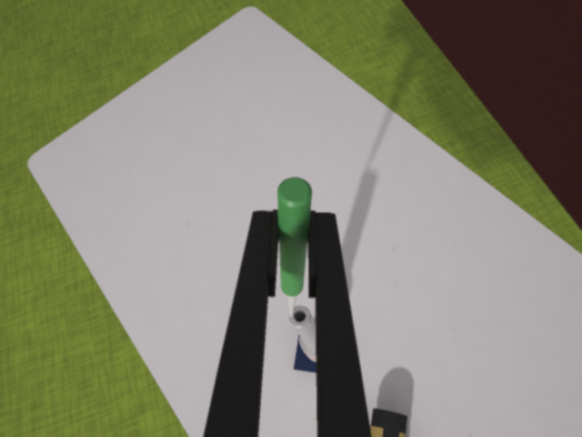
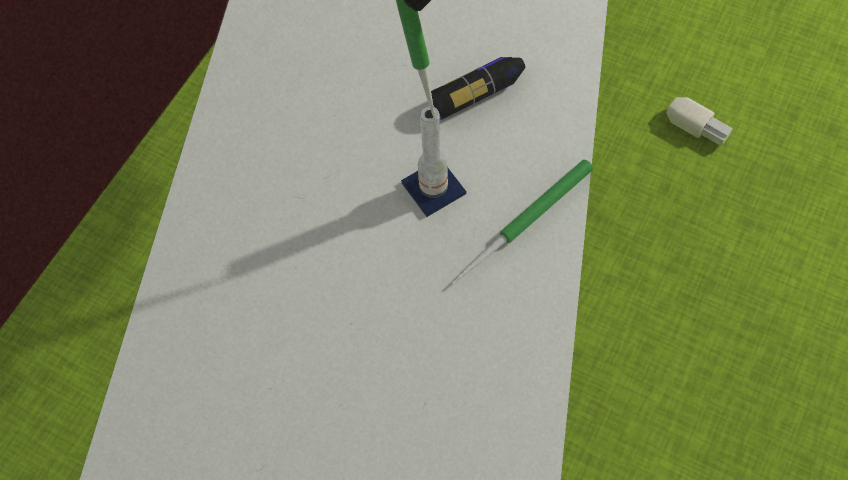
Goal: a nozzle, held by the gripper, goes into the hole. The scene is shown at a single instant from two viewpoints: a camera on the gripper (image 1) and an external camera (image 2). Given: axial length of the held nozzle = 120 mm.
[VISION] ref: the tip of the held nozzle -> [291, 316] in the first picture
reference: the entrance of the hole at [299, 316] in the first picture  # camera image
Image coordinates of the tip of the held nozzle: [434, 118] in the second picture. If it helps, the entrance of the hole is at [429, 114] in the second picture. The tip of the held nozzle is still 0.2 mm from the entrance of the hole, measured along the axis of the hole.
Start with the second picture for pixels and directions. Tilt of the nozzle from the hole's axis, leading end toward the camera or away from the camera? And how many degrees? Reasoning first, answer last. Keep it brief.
If it were straight, the nozzle would be seen about 34° from end-on
It's seen about 42° from end-on
Its back end leans 42 - 34 = 8° away from the camera, so its leading end points toward the camera
Final answer: 8 deg toward

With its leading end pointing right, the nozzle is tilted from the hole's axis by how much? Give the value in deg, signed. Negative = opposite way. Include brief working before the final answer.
Leading end at [434, 118]
50 mm back along its center line: [419, 56]
If it were straight, that would be at [432, 64]
The difference has a component of 12.3 px left
At about 1.92 px/mm, that's 12.3 / 1.92 = 6.4 mm
Its back end leans asin(6.4 / 50) = 7° that way, so its leading end points right
Final answer: 7

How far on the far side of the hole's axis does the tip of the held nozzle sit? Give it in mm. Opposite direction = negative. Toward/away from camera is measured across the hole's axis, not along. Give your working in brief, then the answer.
The second picture: leading end at [434, 118], hole at [429, 114]
The first picture: leading end at [291, 316], hole at [299, 316]
Let g be the gap along the axis, d the offset away from the second picture's camera, and s the offset to the right in the second picture
s ≈ 2.7 mm
In the second picture it looks -2.7 mm out along the axis: 0.56 g + 0.83 d = -2.7
In the first picture it looks 2.3 mm out along the axis: 0.3 g - 0.9 d - 0.32 s = 2.3
Solving: g = 0.3 mm, d = -3.4 mm
Final answer: -3.4

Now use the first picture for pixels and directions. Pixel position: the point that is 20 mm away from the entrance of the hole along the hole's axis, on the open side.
[292, 304]

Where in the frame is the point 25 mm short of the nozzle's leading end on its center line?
[291, 300]

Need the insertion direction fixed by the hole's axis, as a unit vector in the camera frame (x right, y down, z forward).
[0.17, 0.45, 0.88]

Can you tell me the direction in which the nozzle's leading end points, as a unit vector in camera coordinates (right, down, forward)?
[-0.01, 0.47, 0.88]

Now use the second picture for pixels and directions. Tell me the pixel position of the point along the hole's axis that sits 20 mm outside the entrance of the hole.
[428, 93]

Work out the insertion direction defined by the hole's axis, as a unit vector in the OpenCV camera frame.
[0.04, 0.45, 0.89]

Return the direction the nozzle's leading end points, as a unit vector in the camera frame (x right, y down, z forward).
[0.17, 0.55, 0.82]

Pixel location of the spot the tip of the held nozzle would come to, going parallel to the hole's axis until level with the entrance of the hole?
[434, 119]

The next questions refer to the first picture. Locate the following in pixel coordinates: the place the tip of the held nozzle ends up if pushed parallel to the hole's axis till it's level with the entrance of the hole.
[291, 316]
